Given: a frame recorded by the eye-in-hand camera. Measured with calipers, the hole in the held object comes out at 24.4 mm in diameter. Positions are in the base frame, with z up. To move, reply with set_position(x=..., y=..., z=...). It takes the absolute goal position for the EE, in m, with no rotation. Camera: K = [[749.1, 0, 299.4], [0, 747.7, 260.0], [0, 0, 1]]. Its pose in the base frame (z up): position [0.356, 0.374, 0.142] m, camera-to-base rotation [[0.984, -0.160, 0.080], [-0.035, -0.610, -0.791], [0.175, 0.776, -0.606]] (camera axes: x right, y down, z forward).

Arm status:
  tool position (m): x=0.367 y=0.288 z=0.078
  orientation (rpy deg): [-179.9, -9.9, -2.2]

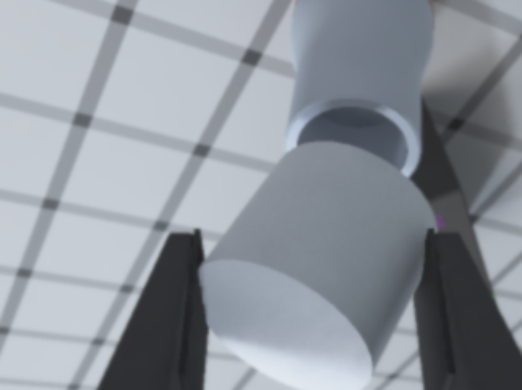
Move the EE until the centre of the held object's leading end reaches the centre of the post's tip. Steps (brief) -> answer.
Now at x=0.367 y=0.288 z=0.078
Move by x=0.003 y=-0.002 z=-0.015
x: 0.367 + 0.003 = 0.370
y: 0.288 - 0.002 = 0.286
z: 0.078 - 0.015 = 0.063
=> set_position(x=0.370, y=0.286, z=0.063)
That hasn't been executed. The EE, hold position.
set_position(x=0.367, y=0.288, z=0.078)
